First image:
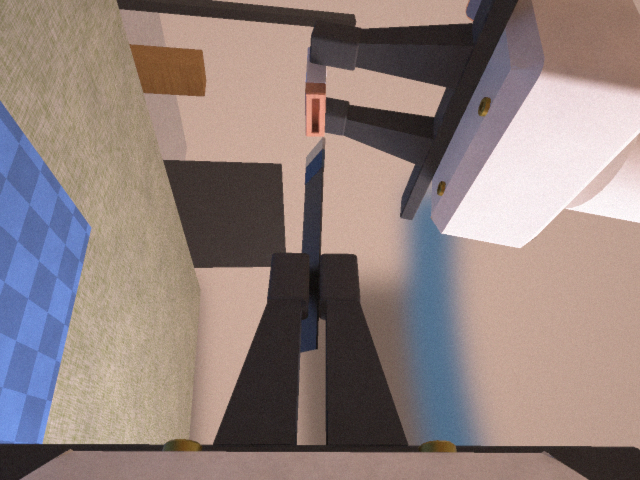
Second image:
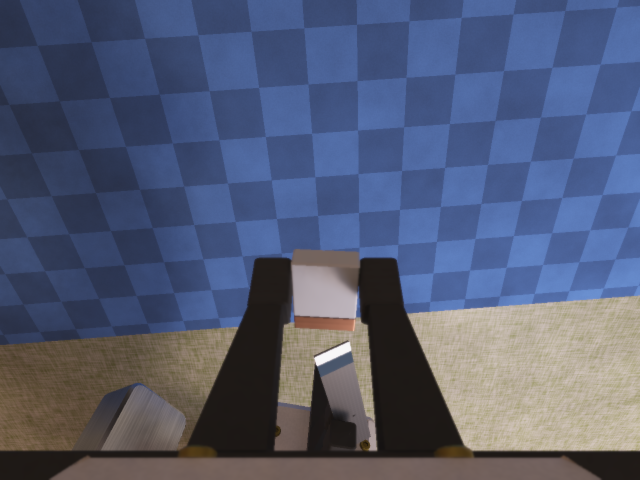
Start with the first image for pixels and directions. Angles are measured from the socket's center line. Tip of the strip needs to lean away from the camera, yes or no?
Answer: Yes
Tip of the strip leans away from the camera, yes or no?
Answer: No
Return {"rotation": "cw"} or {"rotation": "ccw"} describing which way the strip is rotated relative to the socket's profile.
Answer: {"rotation": "cw"}
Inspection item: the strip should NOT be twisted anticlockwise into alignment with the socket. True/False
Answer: False
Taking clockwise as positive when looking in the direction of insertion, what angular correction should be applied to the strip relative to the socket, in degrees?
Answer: -25°
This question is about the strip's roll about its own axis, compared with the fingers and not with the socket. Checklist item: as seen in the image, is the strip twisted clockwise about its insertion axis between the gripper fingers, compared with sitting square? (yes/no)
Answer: Yes
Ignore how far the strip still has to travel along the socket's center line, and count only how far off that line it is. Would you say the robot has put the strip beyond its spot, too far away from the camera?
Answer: Yes
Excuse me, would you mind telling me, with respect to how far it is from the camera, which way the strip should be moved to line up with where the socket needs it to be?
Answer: Nearer the camera
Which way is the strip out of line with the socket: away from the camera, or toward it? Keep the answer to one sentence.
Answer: It is out of line away from the camera.
